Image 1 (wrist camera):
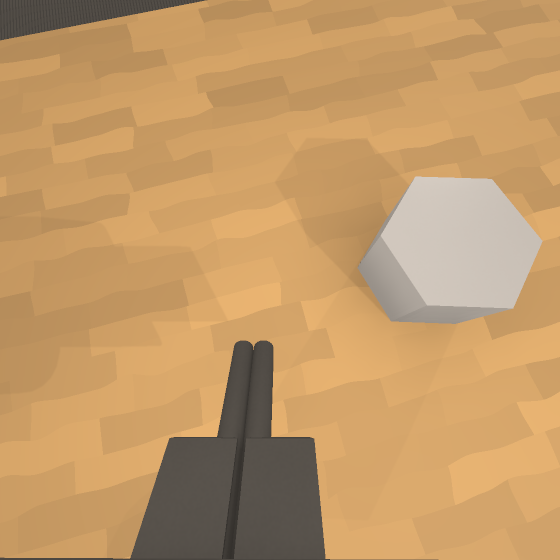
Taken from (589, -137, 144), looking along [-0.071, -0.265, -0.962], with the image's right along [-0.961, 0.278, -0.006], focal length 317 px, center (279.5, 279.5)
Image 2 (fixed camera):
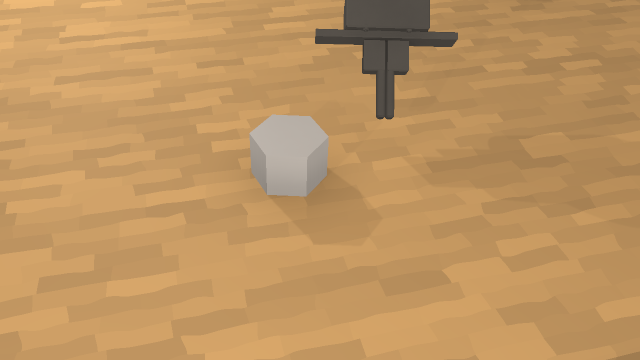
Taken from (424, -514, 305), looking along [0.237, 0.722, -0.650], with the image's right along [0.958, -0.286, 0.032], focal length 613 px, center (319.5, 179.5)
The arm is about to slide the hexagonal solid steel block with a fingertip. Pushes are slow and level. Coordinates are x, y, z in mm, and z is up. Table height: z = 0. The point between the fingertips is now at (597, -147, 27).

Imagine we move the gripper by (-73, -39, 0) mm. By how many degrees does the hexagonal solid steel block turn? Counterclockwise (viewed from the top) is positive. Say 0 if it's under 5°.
-34

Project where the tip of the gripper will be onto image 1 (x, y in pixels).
(401, 207)
